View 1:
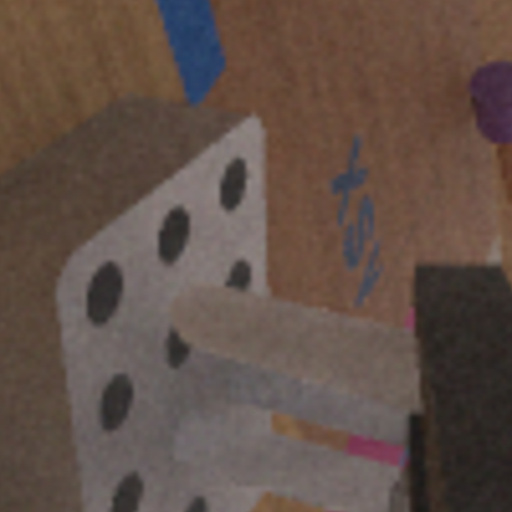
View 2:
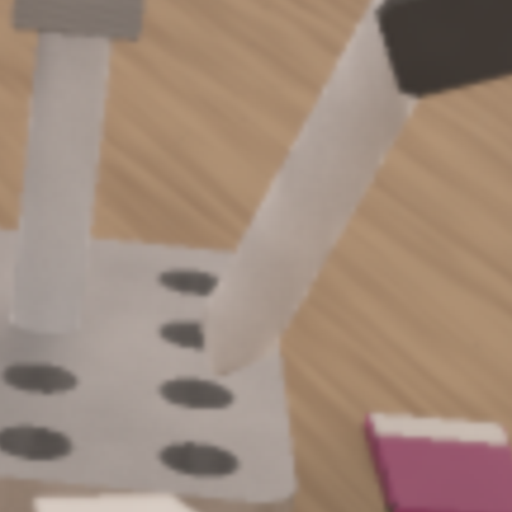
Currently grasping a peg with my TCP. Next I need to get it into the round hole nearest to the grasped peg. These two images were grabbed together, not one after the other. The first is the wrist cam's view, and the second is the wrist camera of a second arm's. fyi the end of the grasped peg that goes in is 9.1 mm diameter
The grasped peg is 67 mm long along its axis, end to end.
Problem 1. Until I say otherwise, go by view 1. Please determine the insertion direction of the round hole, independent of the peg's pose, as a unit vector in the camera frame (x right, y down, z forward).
[-0.90, -0.15, 0.40]

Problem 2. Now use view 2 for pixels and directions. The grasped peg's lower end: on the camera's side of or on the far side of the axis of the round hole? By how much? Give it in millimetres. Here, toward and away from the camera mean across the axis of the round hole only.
Camera's side, 1.3 mm

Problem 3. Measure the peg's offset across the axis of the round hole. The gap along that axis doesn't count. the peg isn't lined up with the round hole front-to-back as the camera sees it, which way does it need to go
back, away from the camera

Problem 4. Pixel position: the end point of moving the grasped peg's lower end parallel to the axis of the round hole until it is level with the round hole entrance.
[203, 465]

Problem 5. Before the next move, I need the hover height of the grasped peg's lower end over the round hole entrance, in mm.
12.3 mm

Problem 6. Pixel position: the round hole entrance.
[199, 459]

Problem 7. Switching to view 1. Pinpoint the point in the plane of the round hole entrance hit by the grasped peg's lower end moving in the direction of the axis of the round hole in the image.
[102, 287]

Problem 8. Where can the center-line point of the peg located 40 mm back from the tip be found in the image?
[395, 366]

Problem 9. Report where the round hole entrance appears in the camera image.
[104, 293]

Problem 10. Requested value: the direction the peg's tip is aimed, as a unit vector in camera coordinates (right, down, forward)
[-0.72, -0.04, 0.70]

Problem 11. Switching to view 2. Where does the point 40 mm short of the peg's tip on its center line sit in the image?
[379, 78]

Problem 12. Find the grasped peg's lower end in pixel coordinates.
[217, 368]

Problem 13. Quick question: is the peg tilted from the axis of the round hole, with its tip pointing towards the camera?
No

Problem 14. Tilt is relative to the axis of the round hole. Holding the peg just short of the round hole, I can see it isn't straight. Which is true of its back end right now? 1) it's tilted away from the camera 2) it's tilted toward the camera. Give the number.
2

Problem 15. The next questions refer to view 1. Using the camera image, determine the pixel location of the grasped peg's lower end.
[175, 307]

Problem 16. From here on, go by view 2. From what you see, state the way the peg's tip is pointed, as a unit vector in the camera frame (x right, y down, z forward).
[-0.36, 0.69, 0.63]

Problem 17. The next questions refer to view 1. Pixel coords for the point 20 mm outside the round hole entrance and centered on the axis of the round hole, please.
[226, 327]

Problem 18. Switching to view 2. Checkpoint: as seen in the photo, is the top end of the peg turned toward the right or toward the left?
right

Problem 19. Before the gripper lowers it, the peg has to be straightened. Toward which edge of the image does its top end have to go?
Left
